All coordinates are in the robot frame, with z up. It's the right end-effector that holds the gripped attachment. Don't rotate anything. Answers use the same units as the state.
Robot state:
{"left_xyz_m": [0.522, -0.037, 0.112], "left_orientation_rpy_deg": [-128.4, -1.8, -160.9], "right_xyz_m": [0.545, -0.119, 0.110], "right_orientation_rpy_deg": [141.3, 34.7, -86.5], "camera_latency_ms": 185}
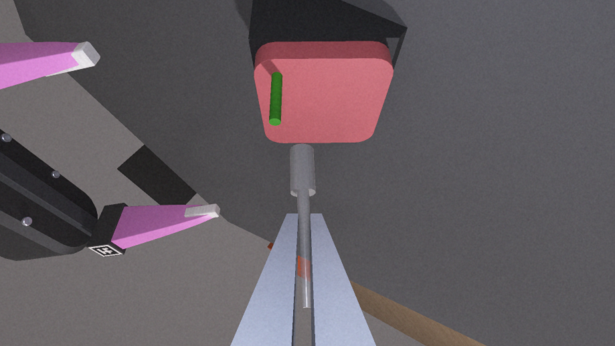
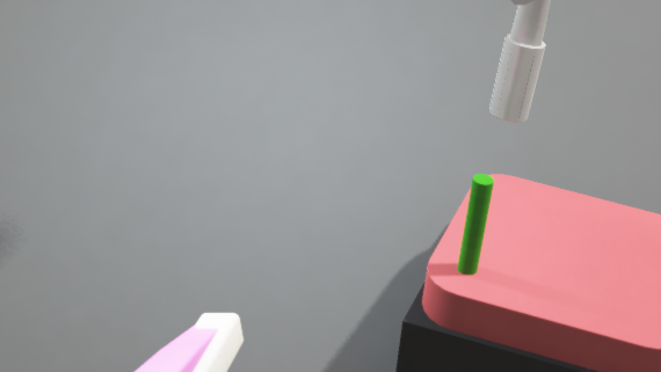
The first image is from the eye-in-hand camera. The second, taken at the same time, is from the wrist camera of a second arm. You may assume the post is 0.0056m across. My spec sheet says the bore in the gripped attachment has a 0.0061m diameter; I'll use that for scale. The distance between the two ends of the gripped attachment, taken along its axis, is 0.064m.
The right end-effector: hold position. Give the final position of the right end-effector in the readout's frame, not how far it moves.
[0.545, -0.119, 0.110]
